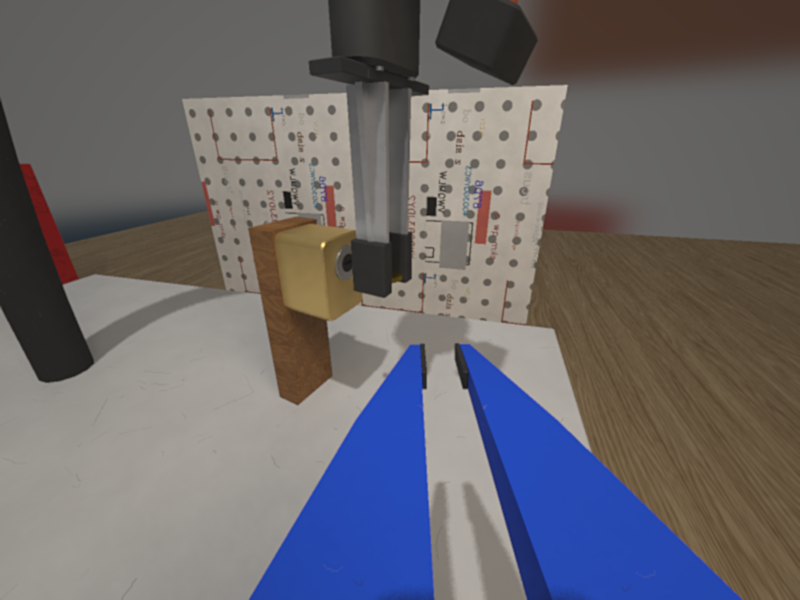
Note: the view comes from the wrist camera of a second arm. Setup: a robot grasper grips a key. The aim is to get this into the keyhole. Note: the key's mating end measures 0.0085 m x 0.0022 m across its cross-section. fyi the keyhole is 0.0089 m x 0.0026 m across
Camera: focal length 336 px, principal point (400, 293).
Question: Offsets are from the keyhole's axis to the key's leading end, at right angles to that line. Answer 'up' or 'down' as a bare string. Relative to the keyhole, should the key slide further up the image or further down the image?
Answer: up
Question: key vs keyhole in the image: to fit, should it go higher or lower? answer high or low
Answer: high
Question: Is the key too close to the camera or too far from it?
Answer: Too close
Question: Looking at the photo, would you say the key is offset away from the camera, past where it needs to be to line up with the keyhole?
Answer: No
